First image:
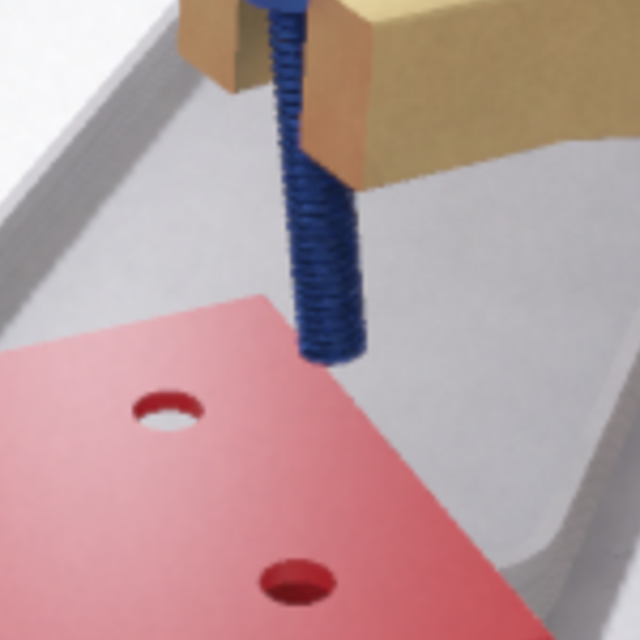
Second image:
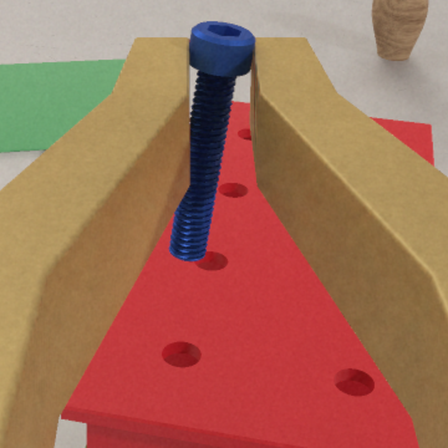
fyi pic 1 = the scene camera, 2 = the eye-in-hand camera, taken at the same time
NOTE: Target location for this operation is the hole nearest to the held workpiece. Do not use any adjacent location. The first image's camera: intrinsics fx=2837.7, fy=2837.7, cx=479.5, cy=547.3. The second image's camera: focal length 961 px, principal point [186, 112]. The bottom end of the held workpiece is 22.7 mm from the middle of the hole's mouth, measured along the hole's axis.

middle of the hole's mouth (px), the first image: [297, 582]
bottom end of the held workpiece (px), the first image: [332, 349]
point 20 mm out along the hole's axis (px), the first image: [300, 389]
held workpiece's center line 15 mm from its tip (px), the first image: [319, 185]
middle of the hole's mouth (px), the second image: [181, 354]
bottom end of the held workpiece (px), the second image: [187, 252]
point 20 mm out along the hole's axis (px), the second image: [186, 255]
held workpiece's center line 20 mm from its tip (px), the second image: [206, 137]
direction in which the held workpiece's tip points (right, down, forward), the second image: [-0.14, 0.91, 0.38]
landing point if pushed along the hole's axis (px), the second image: [181, 367]
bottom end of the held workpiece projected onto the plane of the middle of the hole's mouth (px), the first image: [327, 569]
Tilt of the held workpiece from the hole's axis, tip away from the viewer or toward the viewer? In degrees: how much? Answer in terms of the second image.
2° toward
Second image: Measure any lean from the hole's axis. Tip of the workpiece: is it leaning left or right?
Left.
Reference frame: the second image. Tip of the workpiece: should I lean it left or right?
Right.
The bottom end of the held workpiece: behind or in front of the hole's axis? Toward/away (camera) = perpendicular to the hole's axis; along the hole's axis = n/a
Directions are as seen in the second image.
in front
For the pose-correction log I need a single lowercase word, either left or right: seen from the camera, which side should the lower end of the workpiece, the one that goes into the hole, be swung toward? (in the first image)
left
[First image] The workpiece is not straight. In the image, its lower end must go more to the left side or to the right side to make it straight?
left
